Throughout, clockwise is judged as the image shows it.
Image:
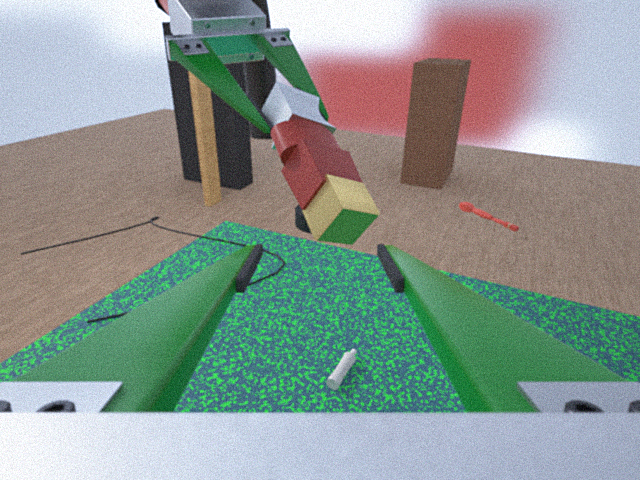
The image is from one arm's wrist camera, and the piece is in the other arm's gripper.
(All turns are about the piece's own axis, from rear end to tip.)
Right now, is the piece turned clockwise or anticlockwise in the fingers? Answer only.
clockwise
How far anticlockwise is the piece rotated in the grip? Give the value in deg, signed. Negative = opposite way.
-22.7
